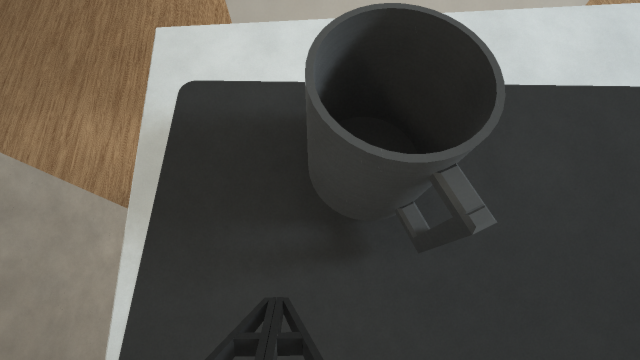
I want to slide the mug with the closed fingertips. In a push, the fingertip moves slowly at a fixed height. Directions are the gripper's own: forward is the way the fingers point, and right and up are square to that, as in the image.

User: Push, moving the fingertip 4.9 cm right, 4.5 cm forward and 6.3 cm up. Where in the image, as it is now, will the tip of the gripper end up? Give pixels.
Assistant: (393, 115)

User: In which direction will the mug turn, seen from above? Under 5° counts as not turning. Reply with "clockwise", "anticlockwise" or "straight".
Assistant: straight

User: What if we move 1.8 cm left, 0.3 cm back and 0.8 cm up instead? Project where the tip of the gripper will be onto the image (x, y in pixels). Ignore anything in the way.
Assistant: (218, 291)
